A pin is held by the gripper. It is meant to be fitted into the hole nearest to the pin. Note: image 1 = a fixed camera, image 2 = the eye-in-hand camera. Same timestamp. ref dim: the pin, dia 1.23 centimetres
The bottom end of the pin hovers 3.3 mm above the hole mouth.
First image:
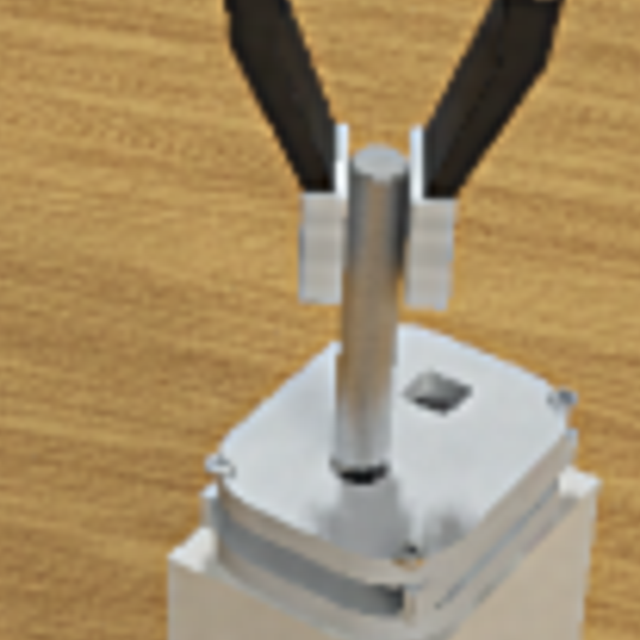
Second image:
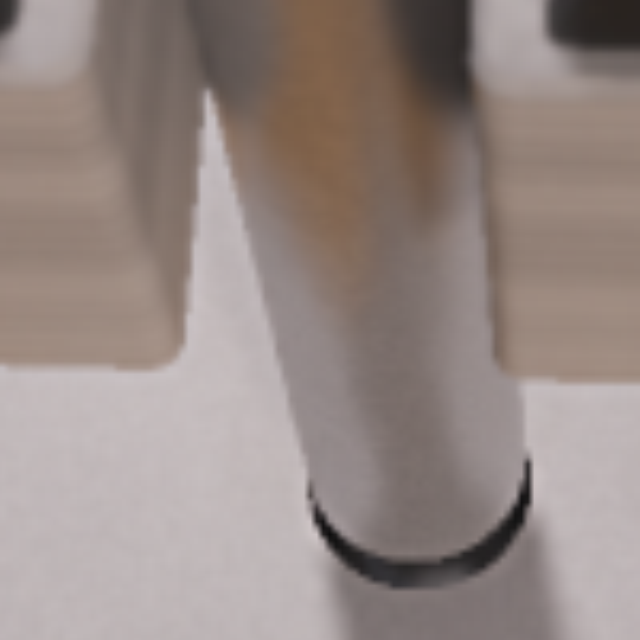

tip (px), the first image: [360, 452]
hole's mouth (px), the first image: [359, 464]
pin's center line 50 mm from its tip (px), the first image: [373, 259]
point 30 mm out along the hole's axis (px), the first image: [367, 351]
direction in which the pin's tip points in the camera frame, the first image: [-0.03, 0.82, 0.57]
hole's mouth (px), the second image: [419, 482]
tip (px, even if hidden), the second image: [417, 461]
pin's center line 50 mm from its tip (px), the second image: [354, 47]
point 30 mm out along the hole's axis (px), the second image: [388, 275]
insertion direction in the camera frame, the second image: [0.05, 0.37, 0.93]
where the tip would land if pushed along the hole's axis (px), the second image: [419, 481]
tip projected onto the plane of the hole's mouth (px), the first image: [359, 464]
